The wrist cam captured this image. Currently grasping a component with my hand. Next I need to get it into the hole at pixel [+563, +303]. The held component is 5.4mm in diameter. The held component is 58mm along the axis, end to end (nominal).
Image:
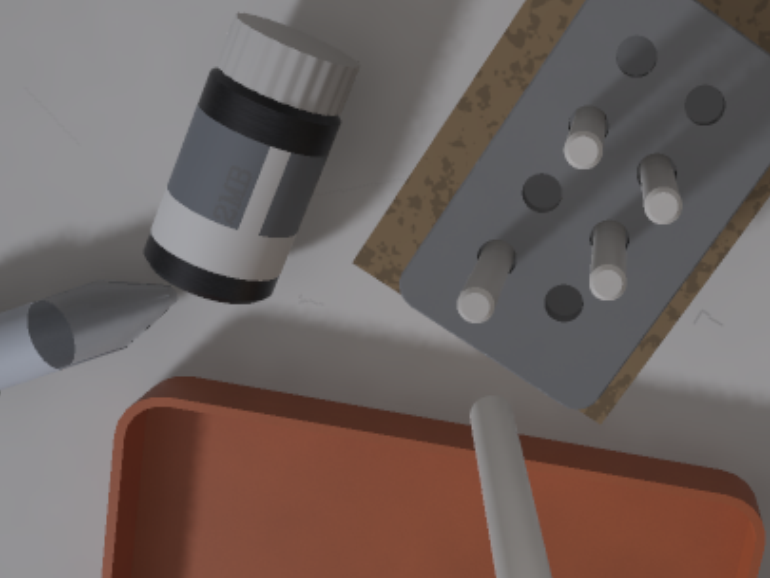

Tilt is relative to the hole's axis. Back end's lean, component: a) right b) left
a
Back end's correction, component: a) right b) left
b
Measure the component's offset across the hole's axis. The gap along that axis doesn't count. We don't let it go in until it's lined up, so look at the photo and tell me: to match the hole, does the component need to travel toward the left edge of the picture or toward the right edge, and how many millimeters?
Toward the right edge, 6.6 mm
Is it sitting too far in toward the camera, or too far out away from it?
Too far out away from it
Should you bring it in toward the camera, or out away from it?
In toward the camera
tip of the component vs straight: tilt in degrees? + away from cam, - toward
-5°
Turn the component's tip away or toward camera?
away
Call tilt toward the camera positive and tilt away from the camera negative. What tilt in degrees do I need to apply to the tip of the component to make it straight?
-5°
